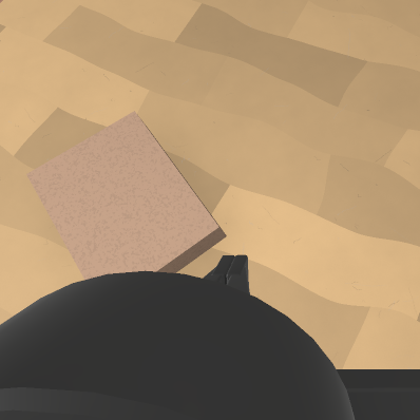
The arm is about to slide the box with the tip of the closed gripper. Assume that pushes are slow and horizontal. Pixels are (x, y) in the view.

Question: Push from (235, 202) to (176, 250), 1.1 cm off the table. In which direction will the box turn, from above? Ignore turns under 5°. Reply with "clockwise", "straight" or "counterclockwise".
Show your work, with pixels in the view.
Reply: In the view, it goes mostly left.
The center of mass is at (129, 206).
The push's line passes below the center of mass.
Pushing left, below the center of mass, turns it clockwise.
Answer: clockwise
